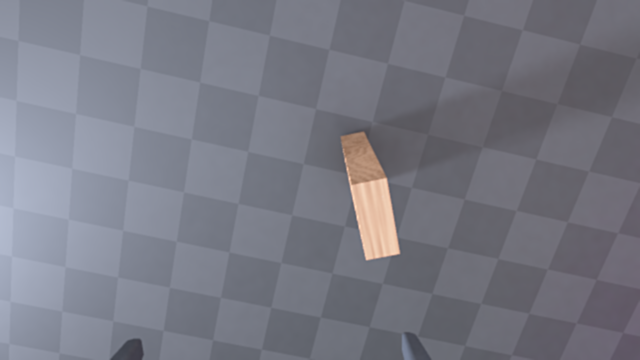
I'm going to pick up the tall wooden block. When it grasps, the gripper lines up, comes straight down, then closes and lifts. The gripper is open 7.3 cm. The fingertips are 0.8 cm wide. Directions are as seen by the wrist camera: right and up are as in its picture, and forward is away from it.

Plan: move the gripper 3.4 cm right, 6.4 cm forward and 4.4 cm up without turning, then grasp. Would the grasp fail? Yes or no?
No

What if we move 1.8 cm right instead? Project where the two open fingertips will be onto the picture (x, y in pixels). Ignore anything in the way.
[205, 347] and [464, 341]

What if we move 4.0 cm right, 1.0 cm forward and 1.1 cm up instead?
[287, 299] and [528, 293]

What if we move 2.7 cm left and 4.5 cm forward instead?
[120, 303] and [310, 298]

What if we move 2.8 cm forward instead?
[175, 316] and [386, 311]

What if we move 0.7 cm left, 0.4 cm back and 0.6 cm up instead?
[110, 330] and [377, 323]

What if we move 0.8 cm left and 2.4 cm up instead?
[113, 260] and [372, 254]
